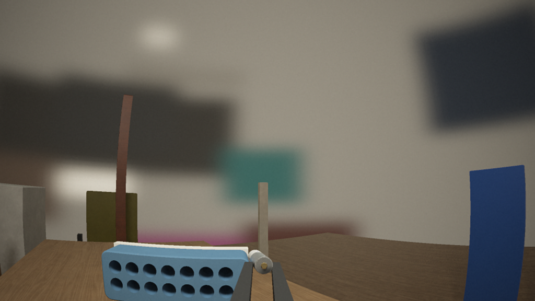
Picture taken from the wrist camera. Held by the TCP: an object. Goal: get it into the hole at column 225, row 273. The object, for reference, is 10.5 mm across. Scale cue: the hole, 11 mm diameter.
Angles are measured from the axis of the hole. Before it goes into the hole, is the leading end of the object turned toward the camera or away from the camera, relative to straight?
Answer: away
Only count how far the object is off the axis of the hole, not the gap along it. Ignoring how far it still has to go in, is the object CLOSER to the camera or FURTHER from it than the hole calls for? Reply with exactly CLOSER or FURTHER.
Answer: CLOSER
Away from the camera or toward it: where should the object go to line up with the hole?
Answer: Away from it
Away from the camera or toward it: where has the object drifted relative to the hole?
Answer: Toward it
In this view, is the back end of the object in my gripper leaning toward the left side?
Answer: No
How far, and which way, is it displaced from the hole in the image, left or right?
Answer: 23 mm right
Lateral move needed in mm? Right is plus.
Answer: -23 mm
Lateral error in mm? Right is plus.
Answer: 23 mm
